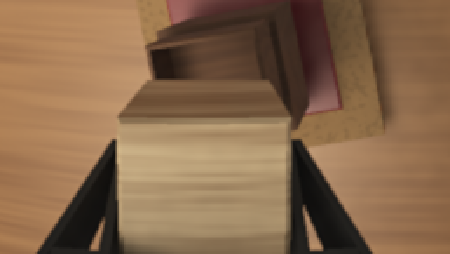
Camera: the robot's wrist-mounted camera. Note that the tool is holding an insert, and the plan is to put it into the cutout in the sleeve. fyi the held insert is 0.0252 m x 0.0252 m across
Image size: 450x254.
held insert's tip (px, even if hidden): [208, 138]
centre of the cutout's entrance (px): [210, 93]
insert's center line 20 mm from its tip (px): [206, 160]
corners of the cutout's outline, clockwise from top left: [149, 50], [251, 32], [272, 137], [170, 150]
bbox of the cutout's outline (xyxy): [149, 32, 272, 150]
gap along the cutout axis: 25 mm
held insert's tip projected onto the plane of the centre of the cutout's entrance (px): [234, 109]
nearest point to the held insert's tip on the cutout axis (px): [179, 119]

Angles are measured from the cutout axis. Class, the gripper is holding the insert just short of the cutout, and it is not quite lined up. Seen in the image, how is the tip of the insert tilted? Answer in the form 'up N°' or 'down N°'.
down 5°

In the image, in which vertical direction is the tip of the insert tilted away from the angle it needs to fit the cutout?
Down

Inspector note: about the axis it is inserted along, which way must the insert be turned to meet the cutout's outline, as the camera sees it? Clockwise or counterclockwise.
counterclockwise

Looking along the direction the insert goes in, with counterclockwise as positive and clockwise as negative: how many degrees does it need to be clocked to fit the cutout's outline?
11°

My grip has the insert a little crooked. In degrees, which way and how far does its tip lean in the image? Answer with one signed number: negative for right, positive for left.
14°

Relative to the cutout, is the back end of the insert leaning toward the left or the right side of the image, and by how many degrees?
Toward the right side, 14 degrees

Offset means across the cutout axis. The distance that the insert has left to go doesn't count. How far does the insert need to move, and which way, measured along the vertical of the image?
4 mm toward the top
